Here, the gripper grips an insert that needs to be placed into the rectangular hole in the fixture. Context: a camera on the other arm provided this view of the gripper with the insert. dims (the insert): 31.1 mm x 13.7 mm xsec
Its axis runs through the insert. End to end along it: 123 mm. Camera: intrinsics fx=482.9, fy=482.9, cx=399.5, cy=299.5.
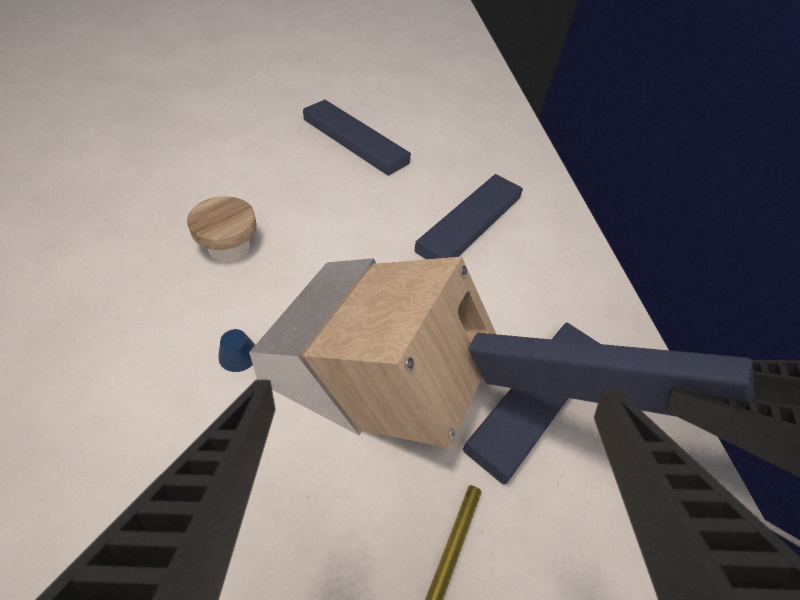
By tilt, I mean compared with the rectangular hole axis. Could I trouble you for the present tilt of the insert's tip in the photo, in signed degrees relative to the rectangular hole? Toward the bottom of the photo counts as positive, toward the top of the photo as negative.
-3°
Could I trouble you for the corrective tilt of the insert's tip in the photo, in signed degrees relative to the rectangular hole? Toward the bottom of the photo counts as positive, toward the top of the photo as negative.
+3°
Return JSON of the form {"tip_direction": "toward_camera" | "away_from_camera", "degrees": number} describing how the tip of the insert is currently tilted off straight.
{"tip_direction": "away_from_camera", "degrees": 3}
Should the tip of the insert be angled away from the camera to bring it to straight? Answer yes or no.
no
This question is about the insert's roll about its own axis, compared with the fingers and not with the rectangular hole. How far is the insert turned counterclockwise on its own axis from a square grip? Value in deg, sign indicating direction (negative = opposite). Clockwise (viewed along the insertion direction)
21
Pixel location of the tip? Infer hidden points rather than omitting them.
[481, 358]
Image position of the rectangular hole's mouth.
[474, 323]
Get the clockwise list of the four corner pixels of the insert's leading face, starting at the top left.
[476, 333], [494, 367], [485, 383], [467, 349]
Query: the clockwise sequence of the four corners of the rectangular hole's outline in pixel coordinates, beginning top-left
[469, 289], [489, 334], [479, 356], [457, 311]
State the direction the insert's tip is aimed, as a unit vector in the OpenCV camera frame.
[-0.75, -0.04, 0.66]
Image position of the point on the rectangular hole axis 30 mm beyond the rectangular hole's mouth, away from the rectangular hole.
[524, 324]
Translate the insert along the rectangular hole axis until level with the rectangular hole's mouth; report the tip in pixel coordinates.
[473, 358]
